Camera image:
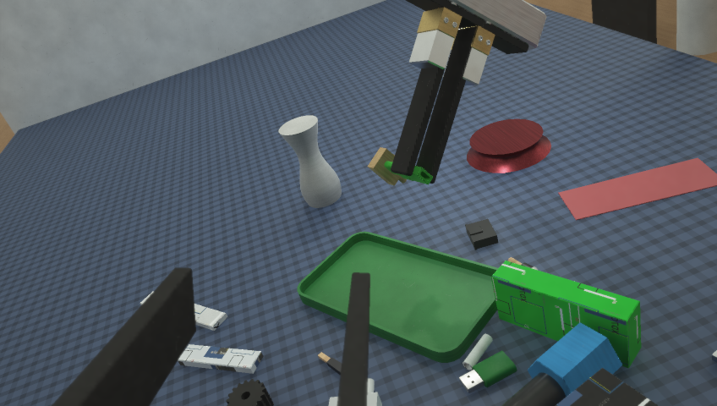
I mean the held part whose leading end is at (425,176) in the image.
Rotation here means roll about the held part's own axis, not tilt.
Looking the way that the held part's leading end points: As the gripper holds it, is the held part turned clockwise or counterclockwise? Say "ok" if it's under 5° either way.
Counterclockwise
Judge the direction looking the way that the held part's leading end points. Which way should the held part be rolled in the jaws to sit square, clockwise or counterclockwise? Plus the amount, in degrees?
Clockwise, 18°
